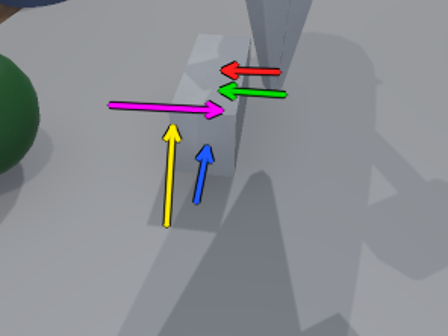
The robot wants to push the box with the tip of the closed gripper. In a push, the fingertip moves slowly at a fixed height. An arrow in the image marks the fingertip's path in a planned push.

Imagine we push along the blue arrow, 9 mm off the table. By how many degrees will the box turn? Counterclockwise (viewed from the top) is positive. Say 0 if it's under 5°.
0
